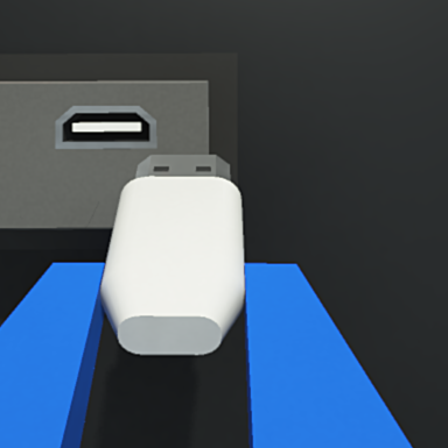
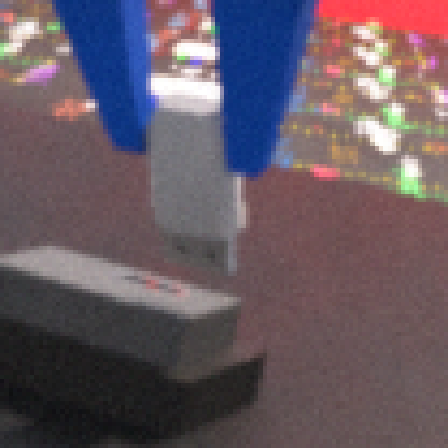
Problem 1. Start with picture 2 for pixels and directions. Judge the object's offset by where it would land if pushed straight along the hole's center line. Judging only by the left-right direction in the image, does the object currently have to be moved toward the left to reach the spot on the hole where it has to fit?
Yes
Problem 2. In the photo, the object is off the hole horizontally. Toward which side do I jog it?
The left side
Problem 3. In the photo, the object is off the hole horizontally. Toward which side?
The right side
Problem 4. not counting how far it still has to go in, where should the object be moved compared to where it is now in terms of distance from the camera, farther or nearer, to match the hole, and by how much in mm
farther, 10.8 mm
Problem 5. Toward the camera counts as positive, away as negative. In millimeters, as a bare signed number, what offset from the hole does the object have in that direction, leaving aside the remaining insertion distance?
10.8
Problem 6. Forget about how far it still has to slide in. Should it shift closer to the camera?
No
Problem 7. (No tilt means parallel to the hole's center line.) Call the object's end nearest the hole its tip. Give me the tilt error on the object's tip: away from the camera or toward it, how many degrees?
Away from the camera, 25°
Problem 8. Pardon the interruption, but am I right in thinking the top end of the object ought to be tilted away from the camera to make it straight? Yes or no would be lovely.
Yes
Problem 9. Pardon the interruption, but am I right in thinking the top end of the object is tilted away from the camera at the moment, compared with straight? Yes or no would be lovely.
No
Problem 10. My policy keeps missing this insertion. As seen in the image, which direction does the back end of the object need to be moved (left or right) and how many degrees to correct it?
Right, 13 degrees
